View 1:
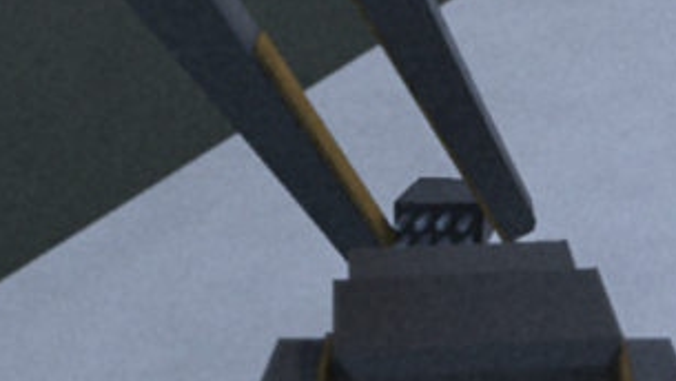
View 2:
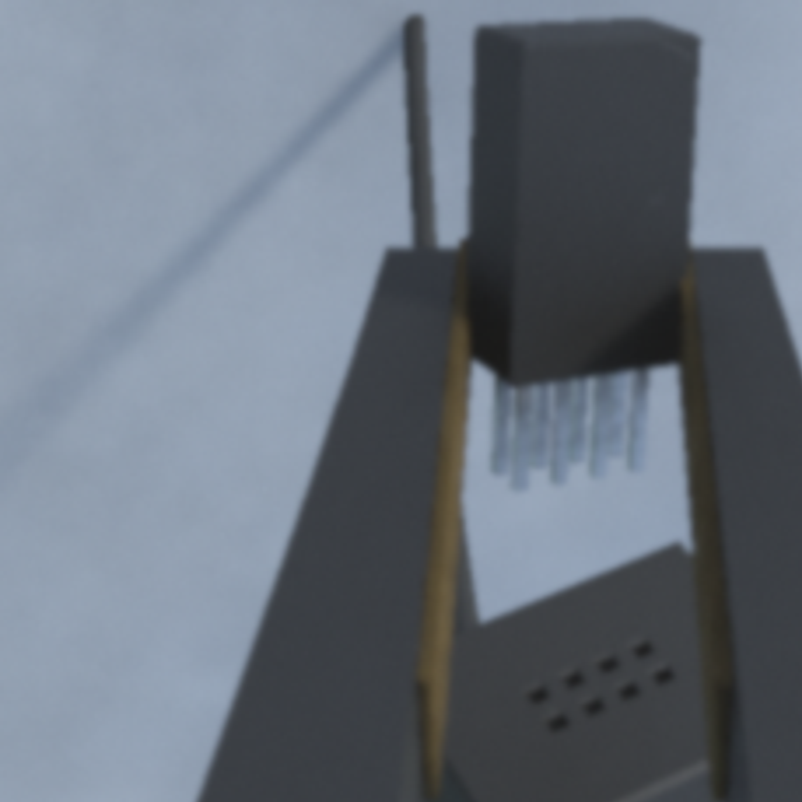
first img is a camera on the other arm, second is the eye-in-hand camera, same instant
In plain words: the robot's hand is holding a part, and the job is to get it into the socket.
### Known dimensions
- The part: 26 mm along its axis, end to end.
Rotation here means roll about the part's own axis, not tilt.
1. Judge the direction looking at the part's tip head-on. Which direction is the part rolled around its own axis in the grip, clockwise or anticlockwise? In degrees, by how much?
clockwise, 28°
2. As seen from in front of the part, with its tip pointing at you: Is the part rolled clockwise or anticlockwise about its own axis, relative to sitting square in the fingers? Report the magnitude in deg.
clockwise, 28°
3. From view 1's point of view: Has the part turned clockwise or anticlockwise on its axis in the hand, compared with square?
clockwise
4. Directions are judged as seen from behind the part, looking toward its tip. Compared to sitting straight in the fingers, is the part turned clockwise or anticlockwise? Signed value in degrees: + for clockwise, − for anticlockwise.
-28
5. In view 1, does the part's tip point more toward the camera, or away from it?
toward
